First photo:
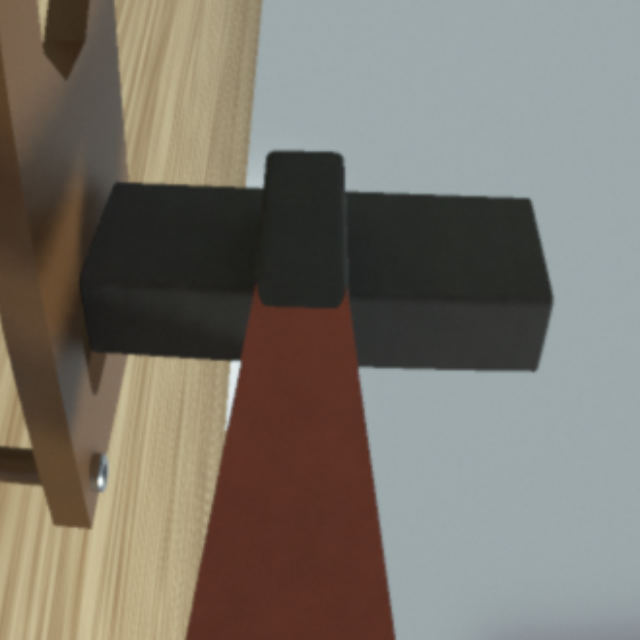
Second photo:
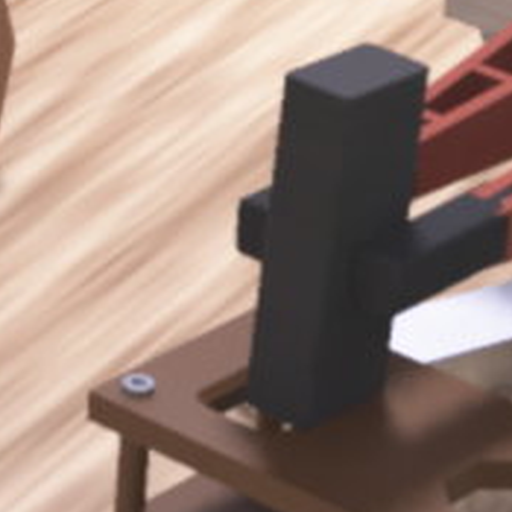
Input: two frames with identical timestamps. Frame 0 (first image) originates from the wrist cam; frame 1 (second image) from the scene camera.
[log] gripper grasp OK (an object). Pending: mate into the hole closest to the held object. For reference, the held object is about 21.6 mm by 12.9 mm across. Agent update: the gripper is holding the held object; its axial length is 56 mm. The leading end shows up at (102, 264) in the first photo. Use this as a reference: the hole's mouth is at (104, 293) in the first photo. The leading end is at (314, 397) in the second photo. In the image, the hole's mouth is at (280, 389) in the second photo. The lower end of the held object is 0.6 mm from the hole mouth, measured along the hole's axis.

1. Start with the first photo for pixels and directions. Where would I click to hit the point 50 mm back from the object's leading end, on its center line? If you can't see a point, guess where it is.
(488, 281)
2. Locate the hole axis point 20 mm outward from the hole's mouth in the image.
(251, 300)
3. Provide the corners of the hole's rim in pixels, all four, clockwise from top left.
(113, 203), (122, 278), (94, 389), (81, 311)
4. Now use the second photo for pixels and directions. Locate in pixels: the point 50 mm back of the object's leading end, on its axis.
(353, 106)
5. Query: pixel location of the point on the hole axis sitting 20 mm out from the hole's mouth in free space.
(291, 276)
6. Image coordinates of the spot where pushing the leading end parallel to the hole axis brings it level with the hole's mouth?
(314, 401)
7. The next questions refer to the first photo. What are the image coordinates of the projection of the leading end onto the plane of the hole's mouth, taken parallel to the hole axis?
(98, 264)
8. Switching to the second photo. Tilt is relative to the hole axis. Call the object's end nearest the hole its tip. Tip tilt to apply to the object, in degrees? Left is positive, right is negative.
-2°
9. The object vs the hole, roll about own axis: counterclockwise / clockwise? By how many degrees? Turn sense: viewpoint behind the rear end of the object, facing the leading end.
0 degrees
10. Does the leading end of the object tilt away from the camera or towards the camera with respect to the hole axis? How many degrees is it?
Towards, 1 degree
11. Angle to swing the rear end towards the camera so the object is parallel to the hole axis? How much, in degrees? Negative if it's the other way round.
1
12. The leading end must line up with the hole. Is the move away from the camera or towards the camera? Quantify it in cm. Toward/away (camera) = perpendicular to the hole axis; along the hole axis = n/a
Away, 0.3 cm
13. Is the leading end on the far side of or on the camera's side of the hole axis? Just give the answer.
Camera's side
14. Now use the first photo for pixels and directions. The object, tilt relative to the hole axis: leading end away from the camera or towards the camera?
Away
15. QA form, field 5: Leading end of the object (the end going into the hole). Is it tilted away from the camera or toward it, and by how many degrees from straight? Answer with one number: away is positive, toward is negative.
2°
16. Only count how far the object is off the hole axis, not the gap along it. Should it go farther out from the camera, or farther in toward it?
Farther out from the camera, 5 mm.
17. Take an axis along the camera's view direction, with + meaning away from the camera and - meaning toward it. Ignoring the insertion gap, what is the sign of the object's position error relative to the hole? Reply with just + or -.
-
